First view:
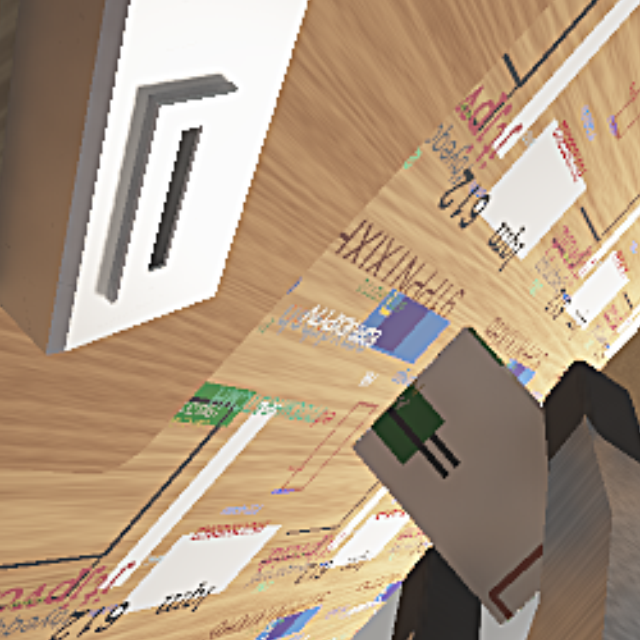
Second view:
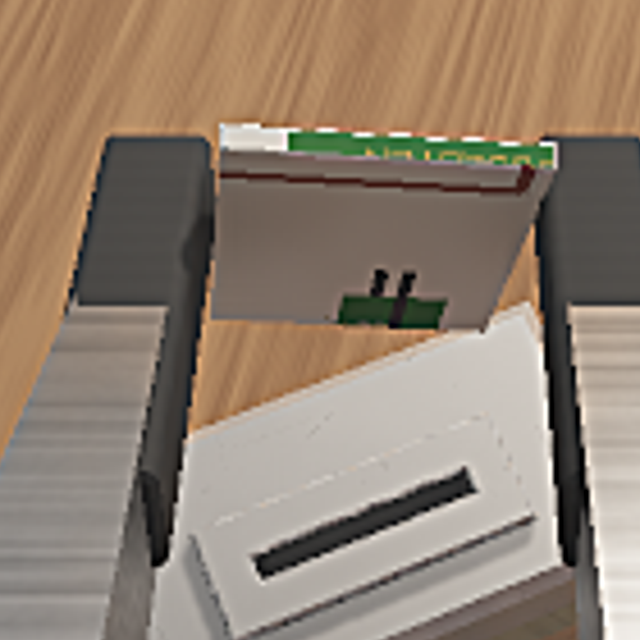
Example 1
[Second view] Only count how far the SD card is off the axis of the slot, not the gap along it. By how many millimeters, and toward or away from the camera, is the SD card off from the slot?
7.2 mm away from the camera.
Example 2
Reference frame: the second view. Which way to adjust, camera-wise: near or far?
Near.
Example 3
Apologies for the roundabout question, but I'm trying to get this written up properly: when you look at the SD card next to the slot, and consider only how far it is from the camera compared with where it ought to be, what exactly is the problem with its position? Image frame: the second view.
It's too far from the camera
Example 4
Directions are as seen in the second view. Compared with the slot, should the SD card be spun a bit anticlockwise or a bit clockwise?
anticlockwise
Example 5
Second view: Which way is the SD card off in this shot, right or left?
It's off to the left.
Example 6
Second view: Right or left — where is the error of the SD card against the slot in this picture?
Left
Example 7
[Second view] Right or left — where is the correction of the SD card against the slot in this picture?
Right
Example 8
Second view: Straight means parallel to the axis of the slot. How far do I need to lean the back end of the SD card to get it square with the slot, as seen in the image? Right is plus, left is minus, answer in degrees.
-5°
